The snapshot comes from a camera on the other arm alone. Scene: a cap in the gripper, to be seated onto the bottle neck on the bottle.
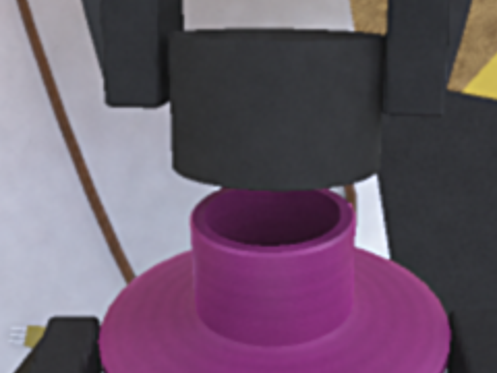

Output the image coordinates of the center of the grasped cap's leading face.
[275, 166]
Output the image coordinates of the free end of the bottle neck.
[272, 212]
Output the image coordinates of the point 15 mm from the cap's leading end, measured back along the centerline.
[276, 76]
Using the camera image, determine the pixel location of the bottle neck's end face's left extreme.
[192, 213]
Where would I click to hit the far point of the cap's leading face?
[274, 145]
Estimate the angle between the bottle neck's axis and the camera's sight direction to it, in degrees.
63°
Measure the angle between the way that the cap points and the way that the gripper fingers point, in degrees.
0°
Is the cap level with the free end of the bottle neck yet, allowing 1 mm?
No
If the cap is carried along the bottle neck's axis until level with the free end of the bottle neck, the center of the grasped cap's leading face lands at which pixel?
[276, 205]
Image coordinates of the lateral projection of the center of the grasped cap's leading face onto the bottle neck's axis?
[271, 172]
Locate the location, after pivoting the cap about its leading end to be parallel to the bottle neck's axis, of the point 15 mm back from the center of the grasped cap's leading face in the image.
[274, 79]
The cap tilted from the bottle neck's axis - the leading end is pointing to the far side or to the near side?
Near side
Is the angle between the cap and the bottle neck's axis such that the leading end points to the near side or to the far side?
Near side
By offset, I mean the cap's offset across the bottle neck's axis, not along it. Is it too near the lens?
No
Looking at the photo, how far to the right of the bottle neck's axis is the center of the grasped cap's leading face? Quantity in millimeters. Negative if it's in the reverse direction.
0.6
